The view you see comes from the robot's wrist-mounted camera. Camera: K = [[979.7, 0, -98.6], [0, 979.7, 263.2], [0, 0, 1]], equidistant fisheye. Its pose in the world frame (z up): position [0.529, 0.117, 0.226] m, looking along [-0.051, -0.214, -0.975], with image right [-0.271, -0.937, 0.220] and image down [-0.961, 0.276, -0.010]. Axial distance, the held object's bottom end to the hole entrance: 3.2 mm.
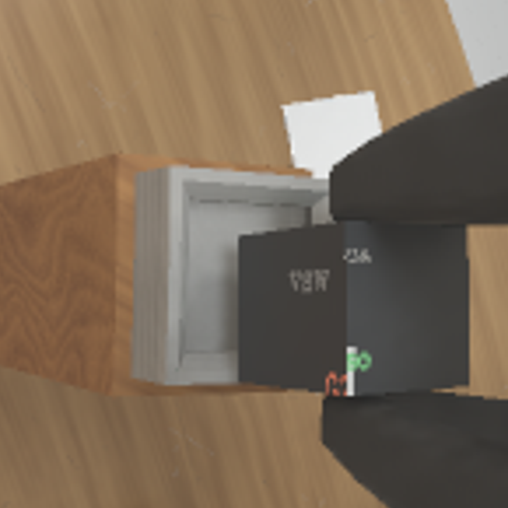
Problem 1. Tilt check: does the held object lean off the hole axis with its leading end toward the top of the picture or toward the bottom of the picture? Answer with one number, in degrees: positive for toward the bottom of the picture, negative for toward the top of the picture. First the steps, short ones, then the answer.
Leading end at [298, 308]
20 mm back along its center line: [411, 307]
If it were straight, that would be at [416, 314]
The difference has a component of 7.1 px toward the top of the picture
At about 10.51 px/mm, that's 7.1 / 10.51 = 0.7 mm
Its rear end leans asin(0.7 / 20) = 2° that way, so its leading end points toward the bottom of the picture
Answer: +2
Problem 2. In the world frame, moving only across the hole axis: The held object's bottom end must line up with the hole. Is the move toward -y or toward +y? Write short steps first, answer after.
Move toward the bottom of the picture ≈ -3.3 mm, along [-0.95, 0.31, 0.00]
Move away from the viewer ≈ -3.4 mm, along [-0.31, -0.95, 0.00]
y: -3.3 × 0.31 + -3.4 × -0.95 = 2.2 mm
Answer: +y
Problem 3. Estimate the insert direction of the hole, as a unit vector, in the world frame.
[0.00, 0.00, -1.00]
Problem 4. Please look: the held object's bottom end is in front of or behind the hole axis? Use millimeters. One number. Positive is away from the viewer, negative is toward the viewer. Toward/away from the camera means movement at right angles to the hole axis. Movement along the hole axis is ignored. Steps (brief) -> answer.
Leading end at [298, 308], hole at [259, 277]
Gap along the axis ≈ 3.2 mm
Pushed straight in, it lands at [282, 307]
Its miss has a component of 24.2 px away from the viewer
Scale that way ≈ 7.04 px/mm
Offset = 24.2 / 7.04 = 3.4 mm
Answer: +3.4
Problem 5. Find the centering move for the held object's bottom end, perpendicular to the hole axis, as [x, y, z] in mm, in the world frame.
[4.2, 2.2, 0.0]
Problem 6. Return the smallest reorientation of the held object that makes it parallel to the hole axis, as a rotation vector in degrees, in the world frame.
[1, -2, 0]
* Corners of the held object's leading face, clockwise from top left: [237, 235], [352, 238], [353, 376], [238, 382]
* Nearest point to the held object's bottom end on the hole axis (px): [274, 277]
